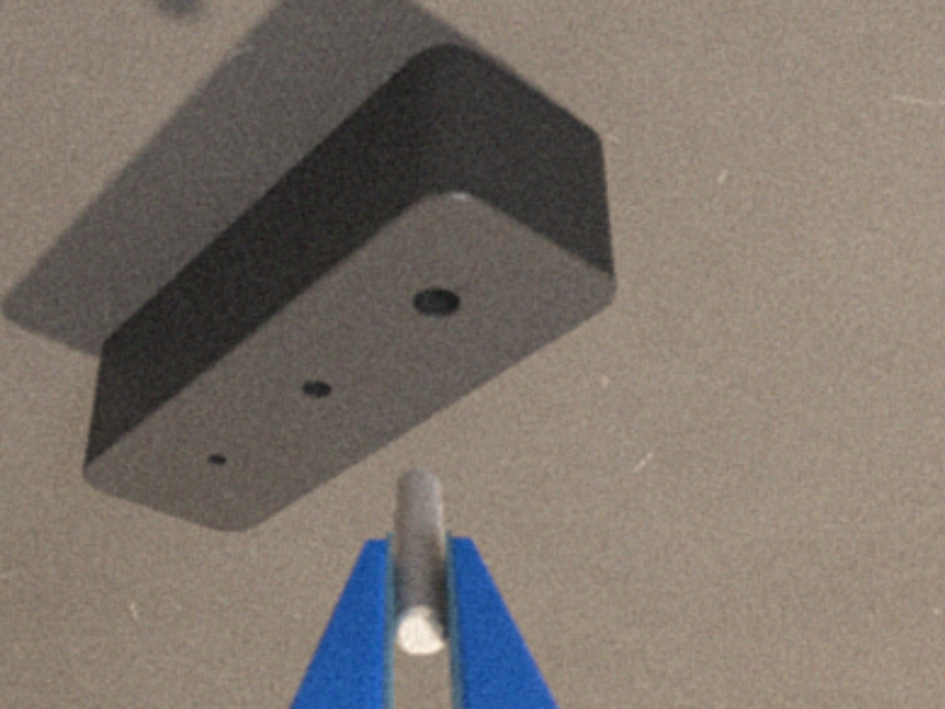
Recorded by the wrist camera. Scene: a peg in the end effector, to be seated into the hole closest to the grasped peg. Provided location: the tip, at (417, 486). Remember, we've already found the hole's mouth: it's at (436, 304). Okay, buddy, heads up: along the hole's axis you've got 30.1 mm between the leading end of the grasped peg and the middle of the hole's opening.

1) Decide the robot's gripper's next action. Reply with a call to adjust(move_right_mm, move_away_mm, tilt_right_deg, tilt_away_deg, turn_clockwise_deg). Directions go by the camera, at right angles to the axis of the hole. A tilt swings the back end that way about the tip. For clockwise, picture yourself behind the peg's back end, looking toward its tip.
adjust(2.6, 0.1, -1, 33, 0)
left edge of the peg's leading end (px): (399, 486)
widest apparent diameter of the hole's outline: 49 px
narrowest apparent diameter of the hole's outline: 29 px
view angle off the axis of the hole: 53 deg
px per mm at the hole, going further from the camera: 4.1
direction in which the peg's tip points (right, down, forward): [-0.01, -0.44, 0.90]
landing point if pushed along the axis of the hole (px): (418, 304)
